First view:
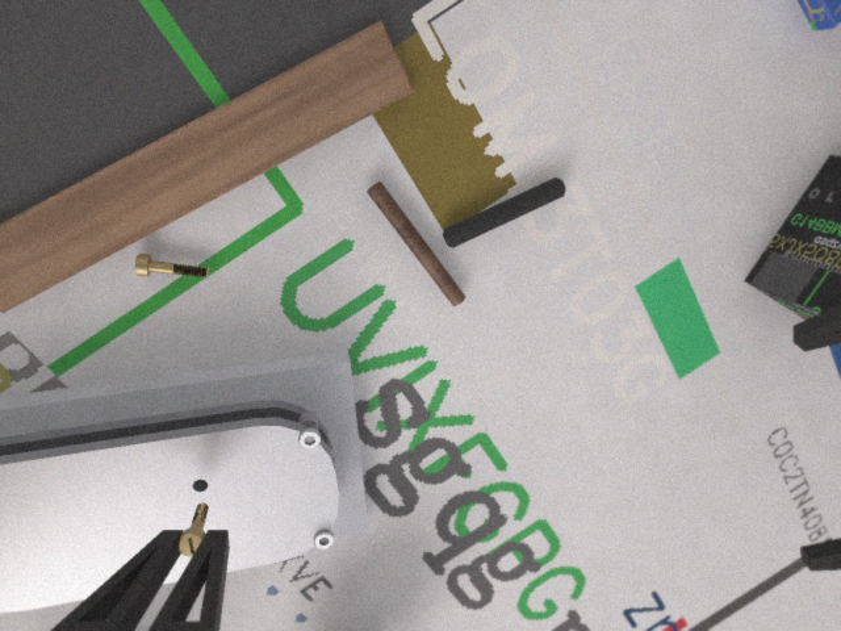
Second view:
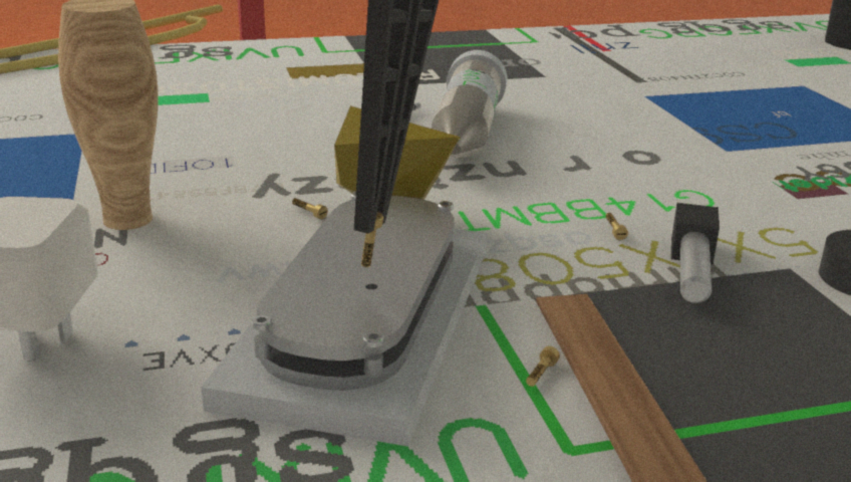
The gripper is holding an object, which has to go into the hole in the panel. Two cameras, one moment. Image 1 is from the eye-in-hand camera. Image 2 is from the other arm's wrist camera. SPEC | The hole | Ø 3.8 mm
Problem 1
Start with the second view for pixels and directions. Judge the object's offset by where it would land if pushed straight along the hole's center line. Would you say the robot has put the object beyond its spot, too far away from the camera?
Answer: No
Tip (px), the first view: (202, 508)
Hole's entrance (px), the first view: (200, 485)
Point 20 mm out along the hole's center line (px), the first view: (188, 538)
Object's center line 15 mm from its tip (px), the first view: (192, 541)
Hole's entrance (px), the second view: (371, 286)
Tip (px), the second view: (365, 265)
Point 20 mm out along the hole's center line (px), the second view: (371, 226)
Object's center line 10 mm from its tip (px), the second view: (370, 235)
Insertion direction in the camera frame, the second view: [-0.02, 0.89, 0.45]
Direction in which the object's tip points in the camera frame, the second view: [-0.17, 0.86, 0.48]
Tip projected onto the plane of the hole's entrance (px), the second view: (366, 288)
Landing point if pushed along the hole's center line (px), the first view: (206, 489)

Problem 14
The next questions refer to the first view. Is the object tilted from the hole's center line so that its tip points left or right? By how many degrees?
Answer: Right, 2°

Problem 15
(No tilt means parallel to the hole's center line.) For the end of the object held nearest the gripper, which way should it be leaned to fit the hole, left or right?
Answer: right
